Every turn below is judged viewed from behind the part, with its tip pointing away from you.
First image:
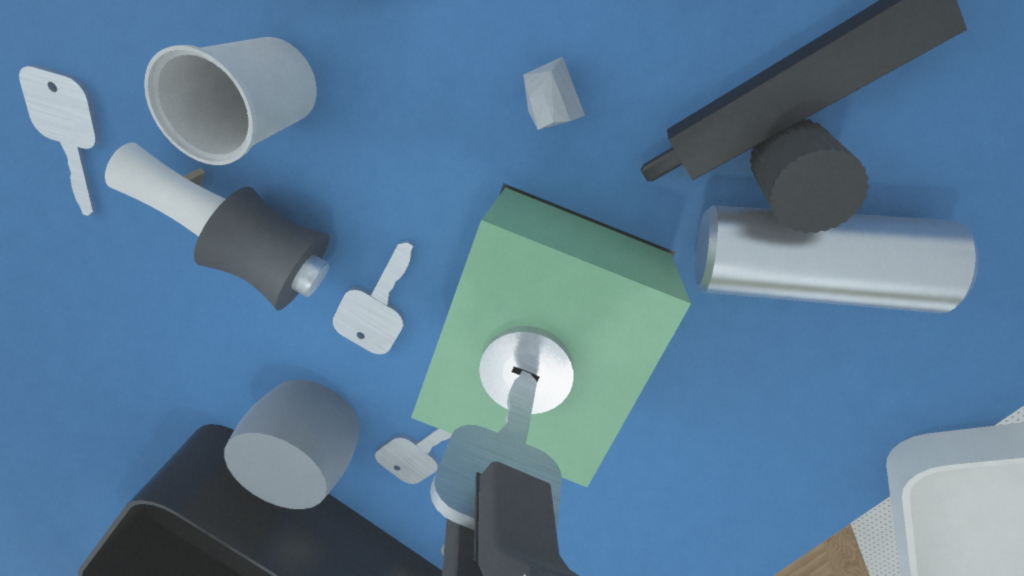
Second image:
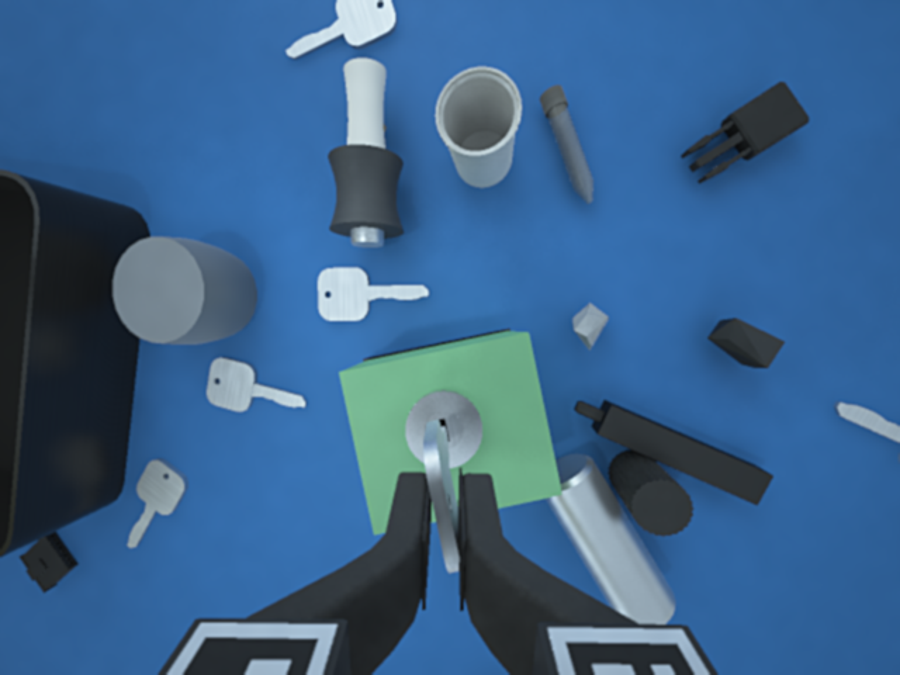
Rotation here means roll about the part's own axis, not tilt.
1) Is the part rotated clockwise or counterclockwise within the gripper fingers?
counterclockwise
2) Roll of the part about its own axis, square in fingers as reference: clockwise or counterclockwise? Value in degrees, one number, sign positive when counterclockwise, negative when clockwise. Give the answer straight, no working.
12.9
